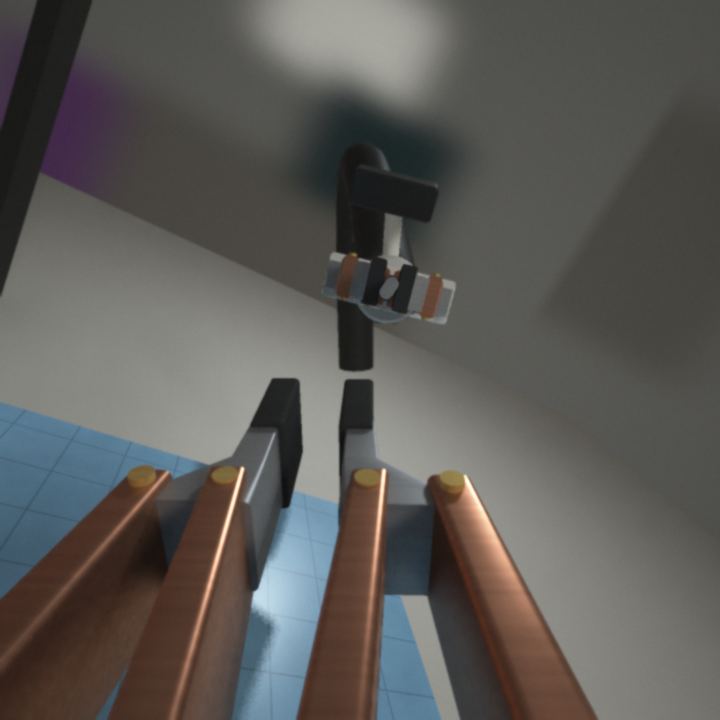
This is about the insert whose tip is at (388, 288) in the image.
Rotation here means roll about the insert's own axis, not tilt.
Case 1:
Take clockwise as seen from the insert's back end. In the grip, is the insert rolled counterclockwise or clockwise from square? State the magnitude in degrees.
counterclockwise, 20°
